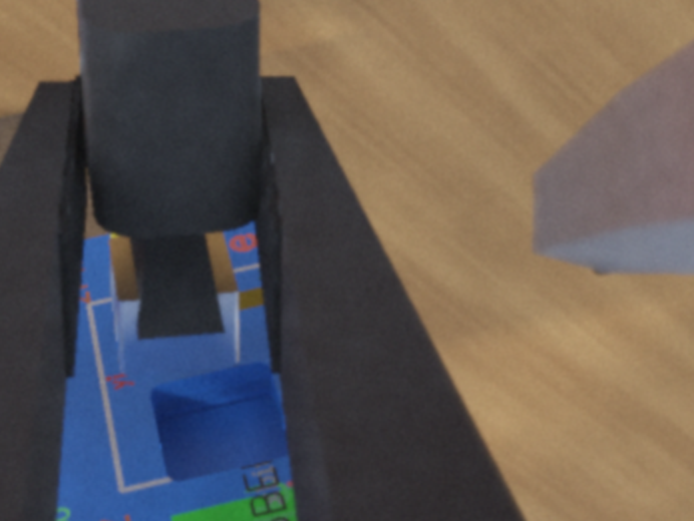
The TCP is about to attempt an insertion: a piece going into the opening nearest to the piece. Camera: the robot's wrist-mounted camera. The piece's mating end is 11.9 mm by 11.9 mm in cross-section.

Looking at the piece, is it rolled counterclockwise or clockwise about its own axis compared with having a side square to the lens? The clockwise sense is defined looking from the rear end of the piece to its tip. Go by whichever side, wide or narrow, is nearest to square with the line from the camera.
counterclockwise
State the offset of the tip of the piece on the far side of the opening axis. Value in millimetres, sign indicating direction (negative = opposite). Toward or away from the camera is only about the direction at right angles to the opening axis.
0.5
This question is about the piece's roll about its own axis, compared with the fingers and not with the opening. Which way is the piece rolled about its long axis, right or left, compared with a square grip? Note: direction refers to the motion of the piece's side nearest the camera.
right
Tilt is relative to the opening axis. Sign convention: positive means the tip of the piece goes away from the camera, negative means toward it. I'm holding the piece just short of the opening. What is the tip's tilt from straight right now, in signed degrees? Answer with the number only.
-10.3
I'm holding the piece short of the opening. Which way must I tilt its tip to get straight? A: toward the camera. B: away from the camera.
B
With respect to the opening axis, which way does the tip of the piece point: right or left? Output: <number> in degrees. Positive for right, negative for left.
-8.5
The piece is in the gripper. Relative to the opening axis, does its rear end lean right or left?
right
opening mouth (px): (219, 419)
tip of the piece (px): (173, 337)
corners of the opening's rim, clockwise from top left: (148, 387), (267, 359), (296, 454), (168, 484)
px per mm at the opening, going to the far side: 7.3
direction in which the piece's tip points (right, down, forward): [0.03, 0.92, 0.39]
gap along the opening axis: 12.8 mm
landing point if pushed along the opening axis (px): (191, 421)
